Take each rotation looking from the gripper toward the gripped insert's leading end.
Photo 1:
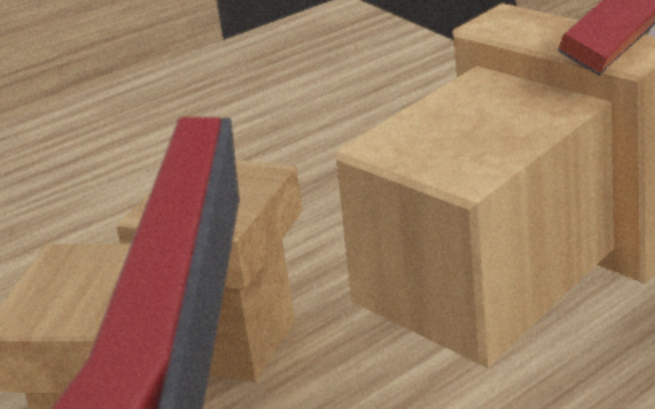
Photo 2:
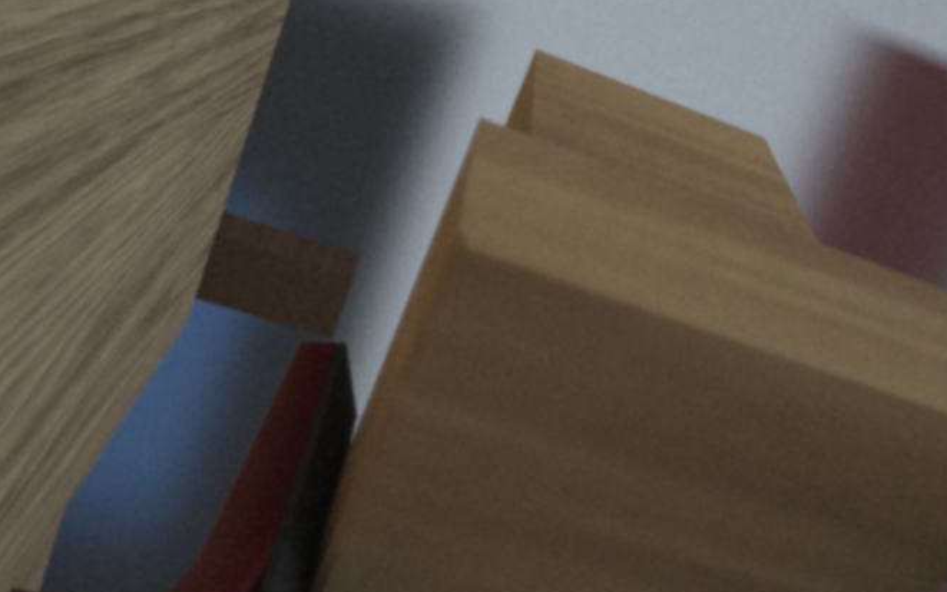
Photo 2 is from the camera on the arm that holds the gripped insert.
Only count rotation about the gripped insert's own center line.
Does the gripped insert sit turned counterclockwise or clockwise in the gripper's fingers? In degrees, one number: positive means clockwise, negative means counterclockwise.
22
